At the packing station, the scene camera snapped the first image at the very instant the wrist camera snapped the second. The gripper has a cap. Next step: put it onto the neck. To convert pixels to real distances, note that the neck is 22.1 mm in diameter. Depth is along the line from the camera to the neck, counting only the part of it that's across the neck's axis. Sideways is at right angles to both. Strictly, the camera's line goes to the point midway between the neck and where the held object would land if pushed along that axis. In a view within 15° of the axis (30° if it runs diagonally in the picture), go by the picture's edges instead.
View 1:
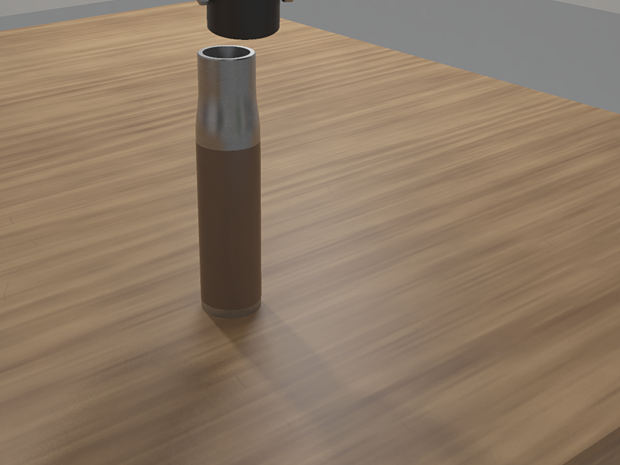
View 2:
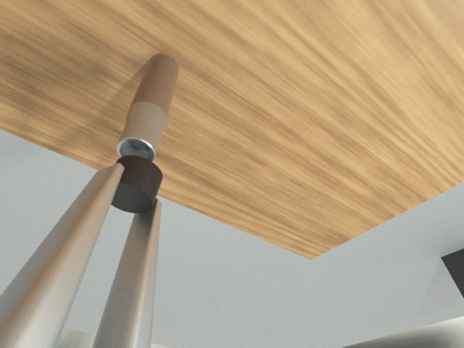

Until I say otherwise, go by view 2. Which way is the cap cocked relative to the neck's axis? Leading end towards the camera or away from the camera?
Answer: towards

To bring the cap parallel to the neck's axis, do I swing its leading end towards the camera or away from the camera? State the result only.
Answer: away

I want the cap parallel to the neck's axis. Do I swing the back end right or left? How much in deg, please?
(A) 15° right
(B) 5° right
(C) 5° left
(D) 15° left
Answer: B

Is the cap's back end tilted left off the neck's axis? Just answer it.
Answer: yes

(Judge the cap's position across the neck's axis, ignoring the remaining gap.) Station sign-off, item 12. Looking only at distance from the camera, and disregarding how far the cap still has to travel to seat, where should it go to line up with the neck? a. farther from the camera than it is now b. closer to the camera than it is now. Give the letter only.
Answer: b

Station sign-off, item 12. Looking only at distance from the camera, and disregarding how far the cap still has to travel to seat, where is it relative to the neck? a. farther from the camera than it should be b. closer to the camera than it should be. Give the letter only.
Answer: a
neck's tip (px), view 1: (226, 52)
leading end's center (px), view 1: (243, 26)
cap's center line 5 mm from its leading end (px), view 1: (243, 13)
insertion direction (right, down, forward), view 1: [-0.01, 0.91, 0.42]
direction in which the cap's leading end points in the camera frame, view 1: [-0.04, 0.84, 0.54]
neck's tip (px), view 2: (135, 152)
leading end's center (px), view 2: (139, 171)
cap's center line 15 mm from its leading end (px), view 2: (130, 192)
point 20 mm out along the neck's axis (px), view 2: (127, 177)
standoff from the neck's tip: 9.4 mm
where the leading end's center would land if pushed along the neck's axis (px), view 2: (143, 160)
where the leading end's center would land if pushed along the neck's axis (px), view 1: (243, 51)

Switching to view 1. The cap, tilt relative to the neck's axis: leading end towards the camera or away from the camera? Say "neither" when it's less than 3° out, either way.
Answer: away

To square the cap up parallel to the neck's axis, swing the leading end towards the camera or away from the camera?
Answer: towards

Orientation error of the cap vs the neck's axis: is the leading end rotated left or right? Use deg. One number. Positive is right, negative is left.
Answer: -1
